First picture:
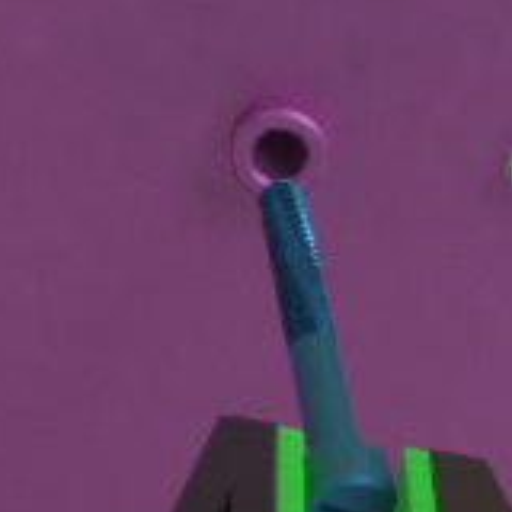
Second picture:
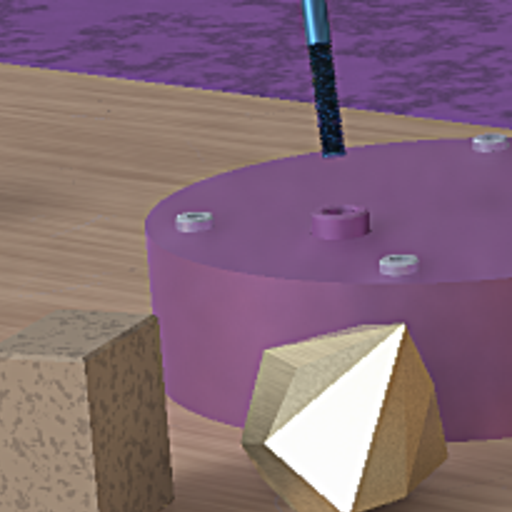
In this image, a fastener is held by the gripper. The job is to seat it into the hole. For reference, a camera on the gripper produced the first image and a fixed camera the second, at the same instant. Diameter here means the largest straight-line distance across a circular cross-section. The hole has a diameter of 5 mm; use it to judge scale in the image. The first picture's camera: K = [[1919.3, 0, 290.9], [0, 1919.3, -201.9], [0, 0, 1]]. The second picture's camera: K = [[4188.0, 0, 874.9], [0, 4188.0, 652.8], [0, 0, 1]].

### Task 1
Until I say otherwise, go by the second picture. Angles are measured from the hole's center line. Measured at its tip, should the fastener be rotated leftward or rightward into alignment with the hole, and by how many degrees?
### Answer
Leftward, 4°
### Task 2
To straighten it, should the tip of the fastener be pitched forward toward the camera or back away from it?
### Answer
The tip should be pitched back away from the camera.
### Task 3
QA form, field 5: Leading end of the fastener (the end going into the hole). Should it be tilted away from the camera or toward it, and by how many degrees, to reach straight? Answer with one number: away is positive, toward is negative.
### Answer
20°
